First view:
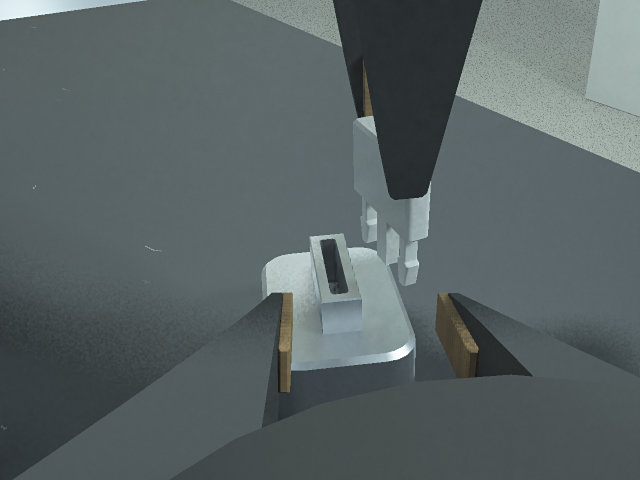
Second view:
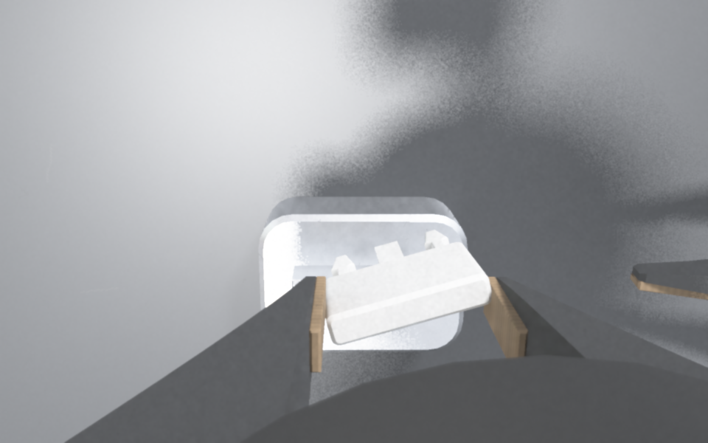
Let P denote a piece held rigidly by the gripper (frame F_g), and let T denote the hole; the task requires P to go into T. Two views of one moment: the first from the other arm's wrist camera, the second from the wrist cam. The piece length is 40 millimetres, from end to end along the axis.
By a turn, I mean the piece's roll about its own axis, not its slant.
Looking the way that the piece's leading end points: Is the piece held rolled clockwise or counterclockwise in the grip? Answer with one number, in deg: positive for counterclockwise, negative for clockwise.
+16

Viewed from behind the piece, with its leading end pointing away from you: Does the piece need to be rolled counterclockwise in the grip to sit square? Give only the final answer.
No

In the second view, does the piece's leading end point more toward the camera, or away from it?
Away
